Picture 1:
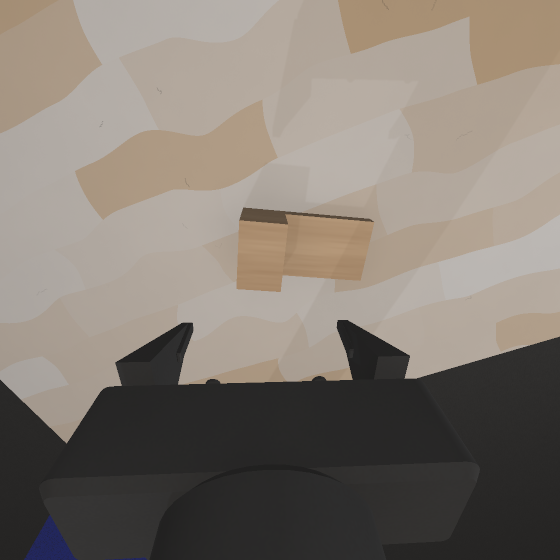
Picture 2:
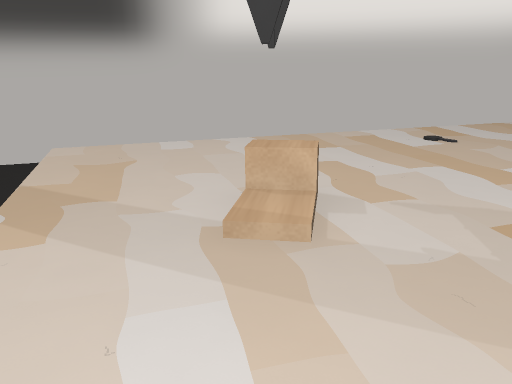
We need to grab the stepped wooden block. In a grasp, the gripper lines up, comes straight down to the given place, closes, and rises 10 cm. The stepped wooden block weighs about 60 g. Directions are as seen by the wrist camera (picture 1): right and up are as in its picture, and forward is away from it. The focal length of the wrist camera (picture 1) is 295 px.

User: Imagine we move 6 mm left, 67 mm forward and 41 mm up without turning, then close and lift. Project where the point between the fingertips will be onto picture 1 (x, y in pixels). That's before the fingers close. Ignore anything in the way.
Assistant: (261, 254)

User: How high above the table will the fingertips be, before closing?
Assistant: 29 mm

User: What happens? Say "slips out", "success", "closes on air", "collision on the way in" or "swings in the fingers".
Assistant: success
